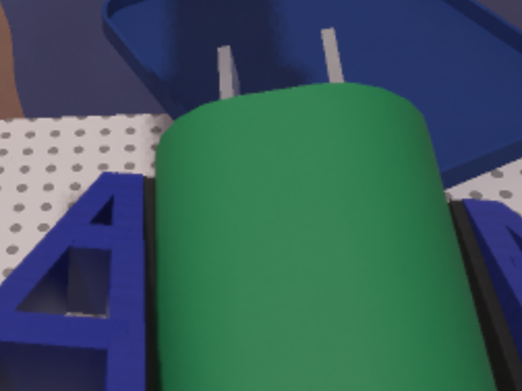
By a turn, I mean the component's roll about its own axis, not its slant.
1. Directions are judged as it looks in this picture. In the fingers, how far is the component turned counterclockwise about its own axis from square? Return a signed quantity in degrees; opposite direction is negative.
19

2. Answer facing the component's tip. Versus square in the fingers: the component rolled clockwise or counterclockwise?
Clockwise

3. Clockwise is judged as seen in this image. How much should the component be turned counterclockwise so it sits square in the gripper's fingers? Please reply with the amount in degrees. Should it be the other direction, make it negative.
-19
